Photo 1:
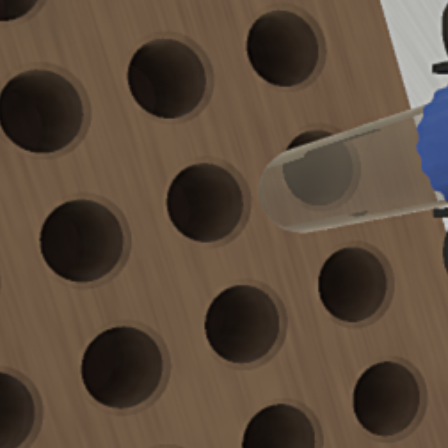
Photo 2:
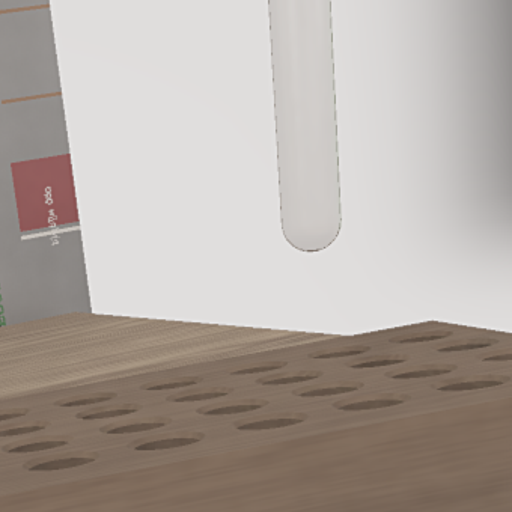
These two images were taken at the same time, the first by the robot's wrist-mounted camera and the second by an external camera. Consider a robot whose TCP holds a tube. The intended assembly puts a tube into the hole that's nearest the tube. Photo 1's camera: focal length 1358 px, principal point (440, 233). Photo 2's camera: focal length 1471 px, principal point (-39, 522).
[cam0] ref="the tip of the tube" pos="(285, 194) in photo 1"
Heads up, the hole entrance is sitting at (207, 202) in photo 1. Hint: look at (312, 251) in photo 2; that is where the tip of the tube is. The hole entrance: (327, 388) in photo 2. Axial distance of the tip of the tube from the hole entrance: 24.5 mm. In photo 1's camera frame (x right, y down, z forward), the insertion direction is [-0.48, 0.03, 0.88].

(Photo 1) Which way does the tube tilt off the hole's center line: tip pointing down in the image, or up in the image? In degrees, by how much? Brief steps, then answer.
Tip at (285, 194)
30 mm back along its center line: (397, 165)
If it were straight, that would be at (396, 178)
The difference has a component of 13.0 px up in the image
At about 9.72 px/mm, that's 13.0 / 9.72 = 1.3 mm
Its tail end leans asin(1.3 / 30) = 2° that way, so its tip points down in the image
Final answer: down, 2 degrees
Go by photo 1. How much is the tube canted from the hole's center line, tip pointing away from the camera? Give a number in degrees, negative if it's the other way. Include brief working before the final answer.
If it were straight, the tube would be seen about 22° from end-on
It's seen about 23° from end-on
Its tail end leans 23 - 22 = 1° farther from the camera, so its tip points closer to the camera
Final answer: -1
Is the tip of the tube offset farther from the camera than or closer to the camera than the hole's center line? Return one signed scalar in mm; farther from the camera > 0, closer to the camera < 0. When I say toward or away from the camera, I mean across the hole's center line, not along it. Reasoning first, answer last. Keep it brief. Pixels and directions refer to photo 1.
Photo 1: tip at (285, 194), hole at (207, 202)
Photo 2: tip at (312, 251), hole at (327, 388)
Let g be the gap along the axis, d the offset away from photo 1's camera, and s the offset downward in photo 1
s ≈ 0.5 mm
In photo 1 it looks 9.5 mm out along the axis: 0.33 g + 0.95 d = 9.5
In photo 2 it looks 23.8 mm out along the axis: 0.98 g - 0.17 d - 0.04 s = 23.8
Solving: g = 24.6 mm, d = 1.5 mm
Final answer: 1.5
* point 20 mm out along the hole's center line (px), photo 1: (260, 194)
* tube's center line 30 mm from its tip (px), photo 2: (303, 70)
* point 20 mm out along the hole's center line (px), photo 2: (315, 276)
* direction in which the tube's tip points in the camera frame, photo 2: [0.11, 0.96, 0.24]
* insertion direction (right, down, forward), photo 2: [0.16, 0.96, 0.23]
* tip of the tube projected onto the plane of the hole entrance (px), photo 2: (326, 390)
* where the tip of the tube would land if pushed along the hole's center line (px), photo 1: (218, 204)
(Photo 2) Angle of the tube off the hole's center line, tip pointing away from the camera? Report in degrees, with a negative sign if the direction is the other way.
0
